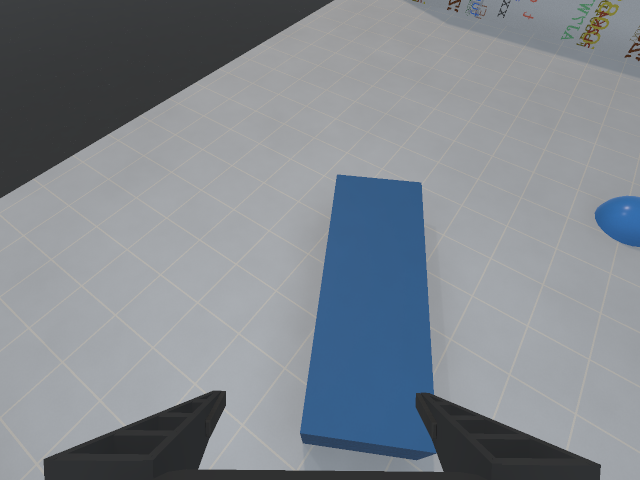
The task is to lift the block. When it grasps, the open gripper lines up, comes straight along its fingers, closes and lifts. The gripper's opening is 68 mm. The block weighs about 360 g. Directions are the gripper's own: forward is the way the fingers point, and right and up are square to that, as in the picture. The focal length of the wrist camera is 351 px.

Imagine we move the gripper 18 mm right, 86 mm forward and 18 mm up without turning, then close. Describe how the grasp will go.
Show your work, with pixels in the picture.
Open fingertips: (293, 294) and (406, 295)
Their height above the table: 27 mm
Way in: a finger hits the block at (416, 306).
Answer: A finger hits the block on the way in.
